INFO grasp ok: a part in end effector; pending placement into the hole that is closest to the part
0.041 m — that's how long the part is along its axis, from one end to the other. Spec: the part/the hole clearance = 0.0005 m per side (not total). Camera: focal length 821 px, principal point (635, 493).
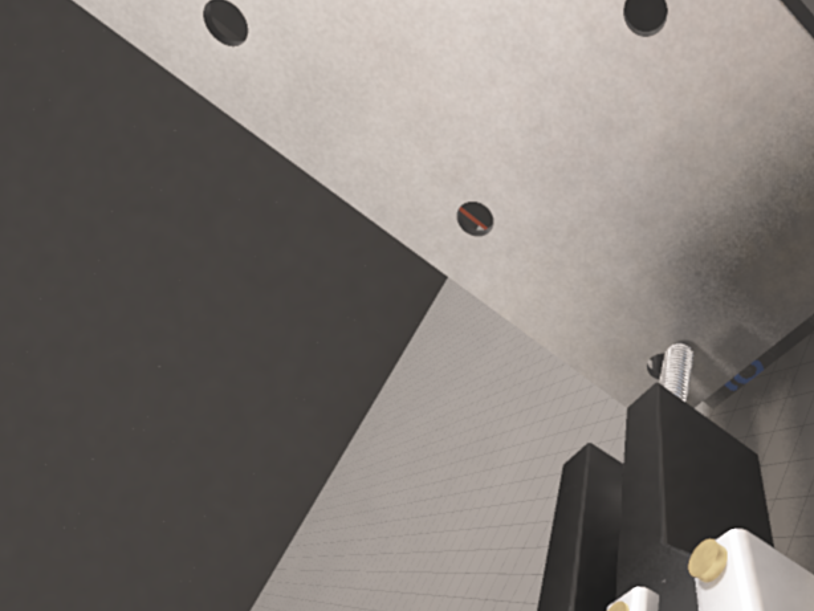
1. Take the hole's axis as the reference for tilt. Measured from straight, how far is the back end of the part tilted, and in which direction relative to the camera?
4°, toward the camera
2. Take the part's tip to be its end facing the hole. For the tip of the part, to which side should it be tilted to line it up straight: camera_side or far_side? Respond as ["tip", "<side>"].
["tip", "camera_side"]
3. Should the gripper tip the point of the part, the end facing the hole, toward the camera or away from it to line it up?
Toward the camera
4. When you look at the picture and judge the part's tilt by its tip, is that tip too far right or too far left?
The tip is too far right.
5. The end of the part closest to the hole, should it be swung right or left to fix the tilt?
It should be swung left.
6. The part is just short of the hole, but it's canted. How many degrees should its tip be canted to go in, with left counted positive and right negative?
+5°
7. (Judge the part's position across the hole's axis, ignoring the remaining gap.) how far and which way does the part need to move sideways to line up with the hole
3.4 mm left
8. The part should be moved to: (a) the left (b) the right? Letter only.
a
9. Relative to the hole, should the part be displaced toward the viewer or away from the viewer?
Away from the viewer
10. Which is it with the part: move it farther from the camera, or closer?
Move it farther from the camera, 5.2 mm.
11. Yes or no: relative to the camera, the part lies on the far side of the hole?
No
